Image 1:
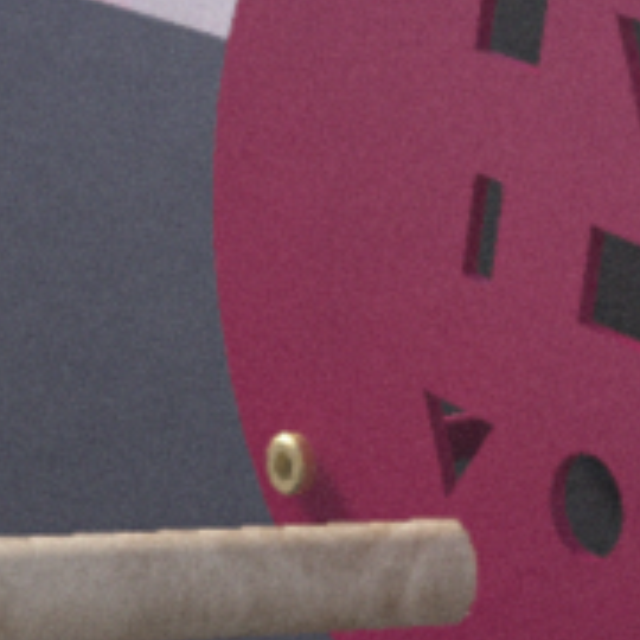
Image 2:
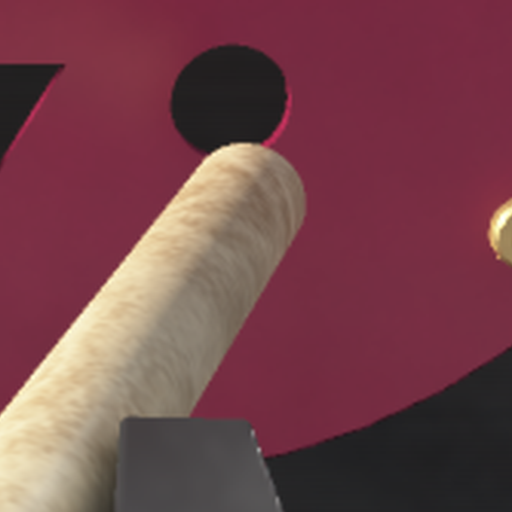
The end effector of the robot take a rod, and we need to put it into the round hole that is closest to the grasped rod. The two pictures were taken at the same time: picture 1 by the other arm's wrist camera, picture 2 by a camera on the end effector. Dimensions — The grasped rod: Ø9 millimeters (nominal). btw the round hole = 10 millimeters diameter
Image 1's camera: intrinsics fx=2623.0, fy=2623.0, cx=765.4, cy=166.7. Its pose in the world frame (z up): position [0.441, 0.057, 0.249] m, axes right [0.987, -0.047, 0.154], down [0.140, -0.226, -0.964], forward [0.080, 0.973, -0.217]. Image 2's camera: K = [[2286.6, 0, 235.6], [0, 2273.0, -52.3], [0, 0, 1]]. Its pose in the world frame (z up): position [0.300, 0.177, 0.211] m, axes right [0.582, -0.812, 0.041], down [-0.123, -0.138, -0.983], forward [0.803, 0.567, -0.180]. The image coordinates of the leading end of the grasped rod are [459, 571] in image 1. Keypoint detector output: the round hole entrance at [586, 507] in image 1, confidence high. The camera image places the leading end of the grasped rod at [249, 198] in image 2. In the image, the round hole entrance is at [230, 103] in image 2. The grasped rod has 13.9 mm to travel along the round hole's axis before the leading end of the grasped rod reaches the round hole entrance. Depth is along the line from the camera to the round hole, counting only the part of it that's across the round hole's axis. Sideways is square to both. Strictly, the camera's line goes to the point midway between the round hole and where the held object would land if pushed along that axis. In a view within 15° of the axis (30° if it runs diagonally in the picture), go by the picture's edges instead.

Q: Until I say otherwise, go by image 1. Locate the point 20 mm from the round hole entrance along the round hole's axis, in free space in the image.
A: [411, 541]
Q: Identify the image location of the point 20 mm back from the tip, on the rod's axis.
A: [234, 583]
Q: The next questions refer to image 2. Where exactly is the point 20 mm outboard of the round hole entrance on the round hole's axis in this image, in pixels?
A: [264, 171]
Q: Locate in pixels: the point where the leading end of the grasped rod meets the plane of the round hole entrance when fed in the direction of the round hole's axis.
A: [227, 148]
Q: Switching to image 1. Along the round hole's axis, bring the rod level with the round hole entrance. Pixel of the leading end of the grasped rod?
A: [579, 546]
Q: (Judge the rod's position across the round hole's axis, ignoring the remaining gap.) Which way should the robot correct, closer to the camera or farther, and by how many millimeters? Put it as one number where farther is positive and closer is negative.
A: -2.0 mm
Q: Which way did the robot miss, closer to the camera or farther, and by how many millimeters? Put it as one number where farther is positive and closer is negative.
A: +2.0 mm
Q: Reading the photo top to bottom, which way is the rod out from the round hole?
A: Toward the bottom
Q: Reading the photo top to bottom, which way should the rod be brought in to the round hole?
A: Toward the top
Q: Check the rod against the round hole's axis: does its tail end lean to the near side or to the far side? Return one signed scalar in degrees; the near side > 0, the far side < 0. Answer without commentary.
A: -17
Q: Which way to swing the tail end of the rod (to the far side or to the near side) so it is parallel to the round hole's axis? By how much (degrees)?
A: 17 deg to the near side
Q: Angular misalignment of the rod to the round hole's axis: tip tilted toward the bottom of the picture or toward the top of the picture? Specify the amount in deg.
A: 8 deg down
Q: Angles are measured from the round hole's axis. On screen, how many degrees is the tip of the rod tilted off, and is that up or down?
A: 8°, down
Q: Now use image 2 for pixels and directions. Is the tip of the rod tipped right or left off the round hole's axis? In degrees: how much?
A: 17 deg right
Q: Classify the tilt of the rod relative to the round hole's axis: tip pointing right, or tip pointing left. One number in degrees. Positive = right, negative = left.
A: 17
